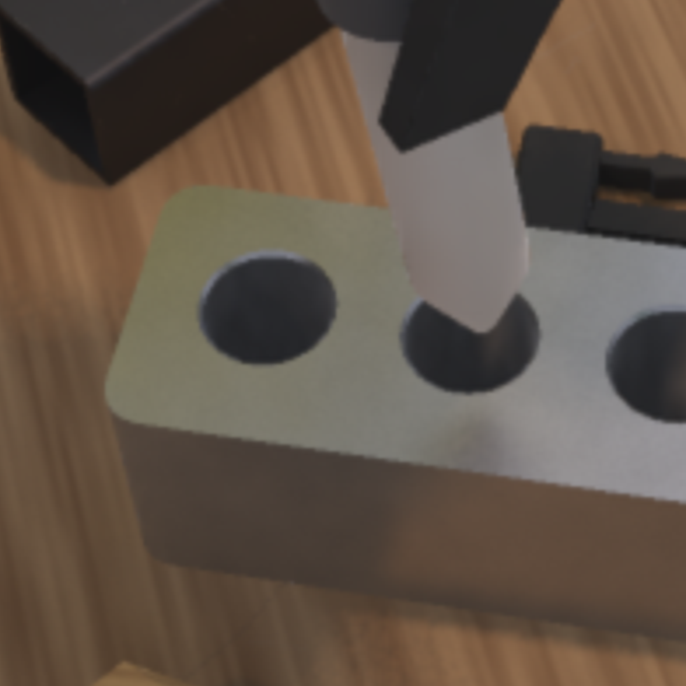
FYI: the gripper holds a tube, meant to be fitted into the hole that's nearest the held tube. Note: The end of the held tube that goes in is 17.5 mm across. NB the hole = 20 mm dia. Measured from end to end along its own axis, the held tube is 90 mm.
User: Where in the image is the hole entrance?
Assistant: (469, 334)
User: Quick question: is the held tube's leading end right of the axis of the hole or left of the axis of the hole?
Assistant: Right
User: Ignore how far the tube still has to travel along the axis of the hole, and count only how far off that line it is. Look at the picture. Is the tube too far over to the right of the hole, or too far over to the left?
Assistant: right
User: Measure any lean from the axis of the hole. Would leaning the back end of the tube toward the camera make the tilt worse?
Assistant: Yes
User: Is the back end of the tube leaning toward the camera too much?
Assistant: Yes
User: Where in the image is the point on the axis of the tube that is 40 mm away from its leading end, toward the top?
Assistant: (444, 159)
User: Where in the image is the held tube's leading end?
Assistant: (482, 319)
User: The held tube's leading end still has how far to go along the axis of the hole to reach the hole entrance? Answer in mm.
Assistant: 14.7 mm
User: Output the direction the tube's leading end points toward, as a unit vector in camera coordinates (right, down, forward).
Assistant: [0.11, 0.60, 0.79]
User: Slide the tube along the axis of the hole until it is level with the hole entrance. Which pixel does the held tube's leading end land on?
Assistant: (484, 374)
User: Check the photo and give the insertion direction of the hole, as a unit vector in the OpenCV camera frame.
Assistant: [0.01, 0.63, 0.78]
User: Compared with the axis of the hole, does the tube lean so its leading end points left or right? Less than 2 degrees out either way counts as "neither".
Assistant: Right
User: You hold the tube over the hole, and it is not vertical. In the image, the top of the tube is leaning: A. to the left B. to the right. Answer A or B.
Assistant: A
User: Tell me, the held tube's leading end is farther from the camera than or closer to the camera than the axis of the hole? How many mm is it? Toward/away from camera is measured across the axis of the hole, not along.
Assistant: Closer, 7.2 mm
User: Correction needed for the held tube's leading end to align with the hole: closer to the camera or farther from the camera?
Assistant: Farther
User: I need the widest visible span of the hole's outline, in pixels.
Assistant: 131 px
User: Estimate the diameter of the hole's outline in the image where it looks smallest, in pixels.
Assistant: 109 px
